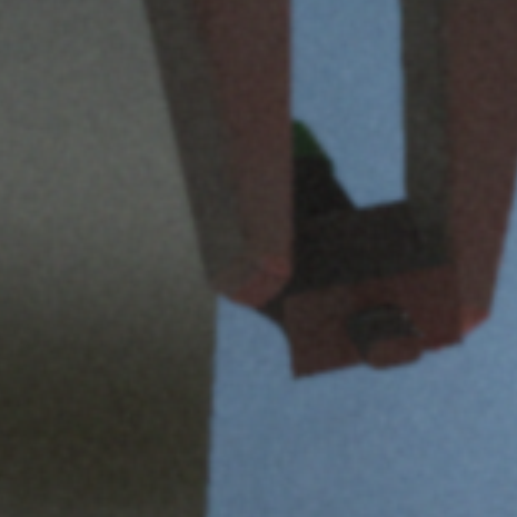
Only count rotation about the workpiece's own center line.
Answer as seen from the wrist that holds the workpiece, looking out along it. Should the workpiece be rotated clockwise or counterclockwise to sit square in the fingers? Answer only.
Counterclockwise
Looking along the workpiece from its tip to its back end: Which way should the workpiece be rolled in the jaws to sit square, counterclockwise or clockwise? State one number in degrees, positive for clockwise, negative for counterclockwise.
+28
